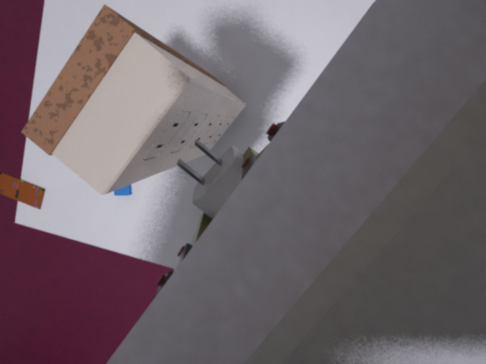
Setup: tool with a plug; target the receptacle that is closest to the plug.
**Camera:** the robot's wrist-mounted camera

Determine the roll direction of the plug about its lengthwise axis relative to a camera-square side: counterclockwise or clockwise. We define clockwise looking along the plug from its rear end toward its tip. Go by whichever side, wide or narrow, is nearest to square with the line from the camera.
Counterclockwise
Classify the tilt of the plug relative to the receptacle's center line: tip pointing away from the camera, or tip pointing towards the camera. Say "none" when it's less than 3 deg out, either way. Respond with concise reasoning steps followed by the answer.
If it were straight, the plug would be seen about 81° from end-on
It's seen about 96° from end-on
Its rear end leans 96 - 81 = 15° away from the camera, so its tip points towards the camera
Answer: Towards
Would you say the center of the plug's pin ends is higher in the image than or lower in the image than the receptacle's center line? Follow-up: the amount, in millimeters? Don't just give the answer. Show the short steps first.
Tip at (186, 151), receptacle at (167, 135)
Gap along the axis ≈ 11.2 mm
Pushed straight in, it lands at (168, 136)
Its miss has a component of 0.2 px down in the image
Scale that way ≈ 2.14 px/mm
Offset = 0.2 / 2.14 = 0.1 mm
Answer: 0.1 mm lower
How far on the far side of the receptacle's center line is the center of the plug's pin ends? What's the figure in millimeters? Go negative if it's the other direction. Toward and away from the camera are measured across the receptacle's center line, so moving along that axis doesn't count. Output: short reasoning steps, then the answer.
Tip at (186, 151), receptacle at (167, 135)
Gap along the axis ≈ 11.2 mm
Pushed straight in, it lands at (168, 136)
Its miss has a component of 0.8 px away from the camera
Scale that way ≈ 0.48 px/mm
Offset = 0.8 / 0.48 = 1.7 mm
Answer: 1.7
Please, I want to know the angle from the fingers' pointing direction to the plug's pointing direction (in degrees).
95
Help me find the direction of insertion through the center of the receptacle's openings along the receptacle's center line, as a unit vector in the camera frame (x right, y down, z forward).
[-0.77, -0.64, 0.00]
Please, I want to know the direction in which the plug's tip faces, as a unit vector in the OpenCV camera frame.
[-0.74, -0.62, -0.26]
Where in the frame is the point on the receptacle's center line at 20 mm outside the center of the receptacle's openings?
(200, 163)
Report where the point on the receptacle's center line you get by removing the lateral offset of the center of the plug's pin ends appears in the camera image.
(186, 150)
